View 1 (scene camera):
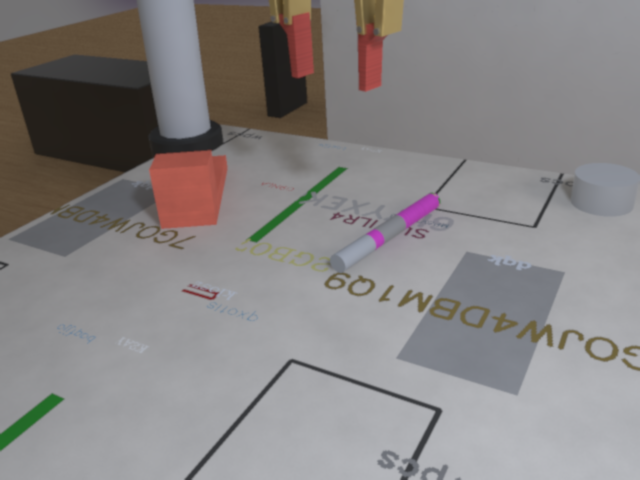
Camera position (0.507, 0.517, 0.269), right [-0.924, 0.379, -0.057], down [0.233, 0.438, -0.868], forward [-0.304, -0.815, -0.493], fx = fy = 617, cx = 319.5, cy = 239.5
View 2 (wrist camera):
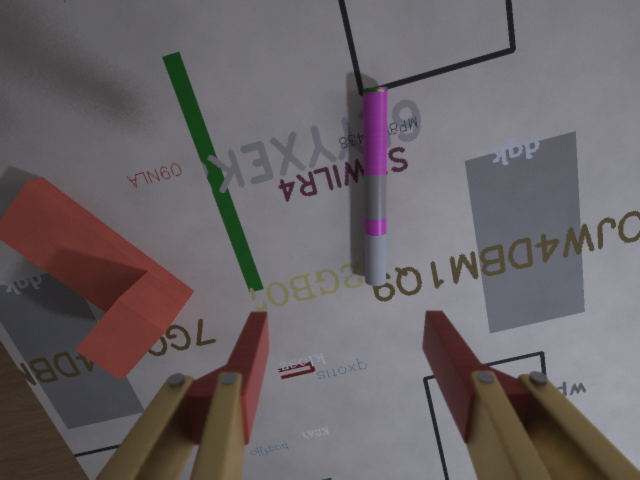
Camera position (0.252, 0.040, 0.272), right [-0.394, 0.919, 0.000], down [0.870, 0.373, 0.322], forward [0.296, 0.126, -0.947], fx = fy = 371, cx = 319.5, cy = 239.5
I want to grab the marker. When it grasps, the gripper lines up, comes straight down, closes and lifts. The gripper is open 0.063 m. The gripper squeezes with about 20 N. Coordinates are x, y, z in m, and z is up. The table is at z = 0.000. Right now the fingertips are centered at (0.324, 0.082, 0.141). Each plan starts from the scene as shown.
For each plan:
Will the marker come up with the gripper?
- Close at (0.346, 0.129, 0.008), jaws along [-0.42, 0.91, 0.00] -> Yes
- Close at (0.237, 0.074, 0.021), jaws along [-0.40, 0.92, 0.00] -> No
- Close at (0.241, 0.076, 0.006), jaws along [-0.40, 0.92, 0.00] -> Yes
